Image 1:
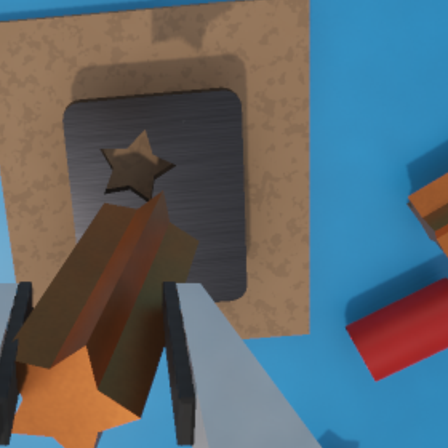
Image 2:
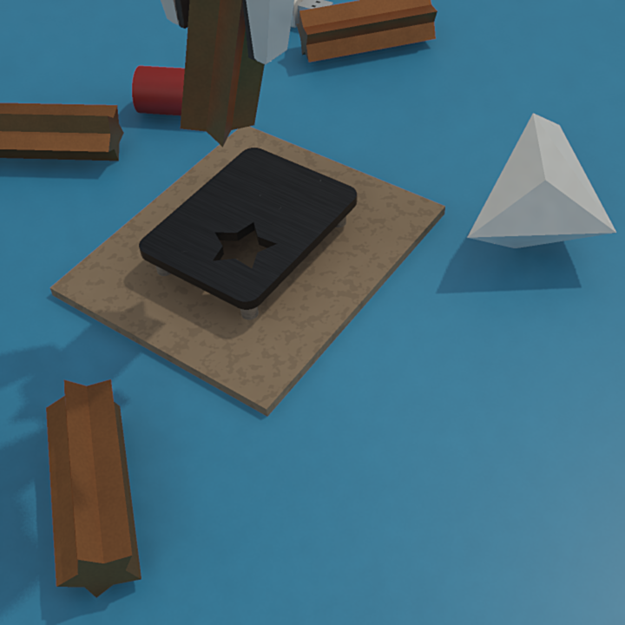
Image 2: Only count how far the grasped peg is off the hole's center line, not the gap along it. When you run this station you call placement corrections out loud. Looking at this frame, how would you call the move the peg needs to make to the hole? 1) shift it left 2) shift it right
2

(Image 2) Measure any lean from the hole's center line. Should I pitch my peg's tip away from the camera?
No.

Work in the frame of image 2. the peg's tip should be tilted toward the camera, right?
yes

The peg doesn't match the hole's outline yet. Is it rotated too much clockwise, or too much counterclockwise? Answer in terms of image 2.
It's rotated too much clockwise.

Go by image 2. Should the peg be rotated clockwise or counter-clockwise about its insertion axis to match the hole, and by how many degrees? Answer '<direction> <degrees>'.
counter-clockwise 5

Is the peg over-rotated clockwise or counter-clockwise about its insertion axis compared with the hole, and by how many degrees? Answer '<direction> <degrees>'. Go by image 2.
clockwise 5

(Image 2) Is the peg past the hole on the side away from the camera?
No

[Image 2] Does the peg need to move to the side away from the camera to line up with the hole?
Yes

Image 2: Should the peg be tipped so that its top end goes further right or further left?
left
